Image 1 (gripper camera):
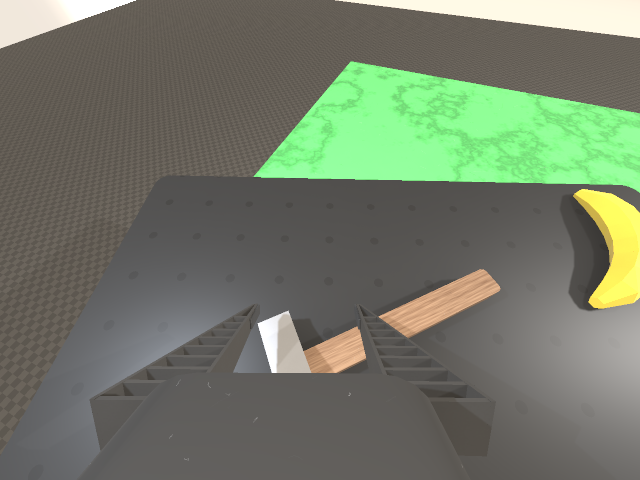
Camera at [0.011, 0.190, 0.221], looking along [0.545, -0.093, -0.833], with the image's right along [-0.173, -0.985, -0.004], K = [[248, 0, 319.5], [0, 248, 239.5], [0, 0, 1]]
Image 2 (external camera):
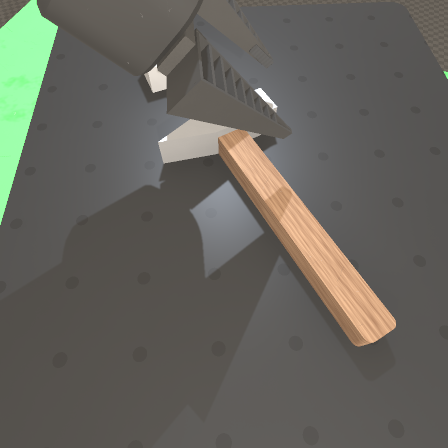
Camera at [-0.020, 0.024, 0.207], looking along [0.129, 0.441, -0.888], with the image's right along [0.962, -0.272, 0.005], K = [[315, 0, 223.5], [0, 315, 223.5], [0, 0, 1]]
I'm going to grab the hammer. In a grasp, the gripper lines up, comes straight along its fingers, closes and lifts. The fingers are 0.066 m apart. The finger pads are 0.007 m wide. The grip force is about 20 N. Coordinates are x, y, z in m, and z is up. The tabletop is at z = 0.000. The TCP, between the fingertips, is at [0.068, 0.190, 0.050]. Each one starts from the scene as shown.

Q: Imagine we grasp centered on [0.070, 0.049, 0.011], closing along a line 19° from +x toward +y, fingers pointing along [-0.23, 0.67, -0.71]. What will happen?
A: It swings in the fingers, since they grip too far from its center of mass.

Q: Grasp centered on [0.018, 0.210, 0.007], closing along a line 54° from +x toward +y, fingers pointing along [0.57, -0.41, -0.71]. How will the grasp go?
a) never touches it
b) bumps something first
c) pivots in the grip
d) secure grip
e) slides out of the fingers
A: b

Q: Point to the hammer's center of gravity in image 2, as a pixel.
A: [232, 134]

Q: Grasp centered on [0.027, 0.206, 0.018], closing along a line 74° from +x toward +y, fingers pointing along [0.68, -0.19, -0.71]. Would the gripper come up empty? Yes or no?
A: No

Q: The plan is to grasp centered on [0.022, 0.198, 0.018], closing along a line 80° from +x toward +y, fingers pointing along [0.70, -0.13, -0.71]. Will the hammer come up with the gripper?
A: Yes

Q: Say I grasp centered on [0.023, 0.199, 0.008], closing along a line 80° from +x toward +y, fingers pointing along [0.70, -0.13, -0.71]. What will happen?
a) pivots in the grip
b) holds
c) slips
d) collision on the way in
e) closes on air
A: b
